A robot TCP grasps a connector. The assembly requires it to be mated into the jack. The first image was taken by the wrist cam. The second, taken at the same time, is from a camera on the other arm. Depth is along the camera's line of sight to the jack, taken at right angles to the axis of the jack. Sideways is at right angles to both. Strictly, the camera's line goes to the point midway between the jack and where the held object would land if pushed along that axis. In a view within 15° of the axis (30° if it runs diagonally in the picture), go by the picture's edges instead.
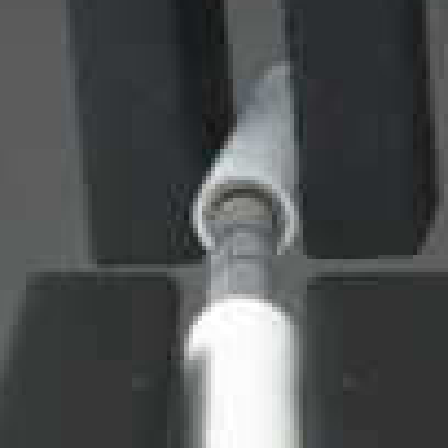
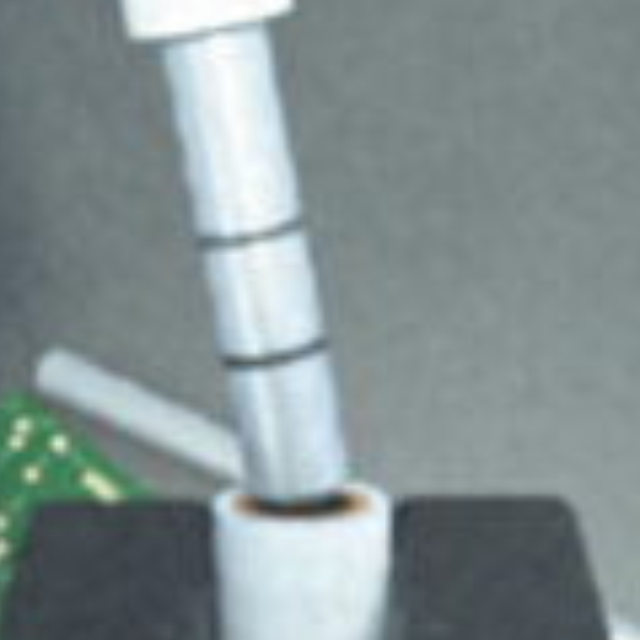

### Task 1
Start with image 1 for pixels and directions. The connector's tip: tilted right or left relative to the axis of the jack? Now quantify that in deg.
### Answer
9° left
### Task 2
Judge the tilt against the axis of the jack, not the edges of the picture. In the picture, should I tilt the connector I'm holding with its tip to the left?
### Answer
No
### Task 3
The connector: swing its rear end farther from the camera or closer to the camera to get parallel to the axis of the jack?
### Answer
farther
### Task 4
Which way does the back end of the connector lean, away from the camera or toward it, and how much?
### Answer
Toward the camera, 5 degrees.
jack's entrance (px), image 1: (244, 218)
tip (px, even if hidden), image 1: (243, 220)
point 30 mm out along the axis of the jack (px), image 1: (183, 351)
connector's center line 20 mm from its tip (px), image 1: (243, 302)
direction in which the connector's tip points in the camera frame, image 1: [-0.01, -0.25, 0.97]
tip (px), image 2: (301, 495)
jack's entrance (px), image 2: (301, 503)
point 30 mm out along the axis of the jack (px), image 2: (297, 19)
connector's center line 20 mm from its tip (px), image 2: (240, 182)
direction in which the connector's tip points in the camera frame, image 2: [0.18, 0.97, 0.15]
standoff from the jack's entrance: 0.5 mm
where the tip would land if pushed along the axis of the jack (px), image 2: (301, 503)
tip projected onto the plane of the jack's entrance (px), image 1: (244, 219)
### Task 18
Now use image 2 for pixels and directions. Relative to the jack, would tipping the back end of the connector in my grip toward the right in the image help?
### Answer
Yes
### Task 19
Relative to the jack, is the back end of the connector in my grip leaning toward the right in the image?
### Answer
No
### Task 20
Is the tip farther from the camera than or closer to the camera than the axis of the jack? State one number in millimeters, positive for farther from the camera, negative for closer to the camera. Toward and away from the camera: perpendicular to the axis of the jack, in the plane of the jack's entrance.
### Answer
0.1
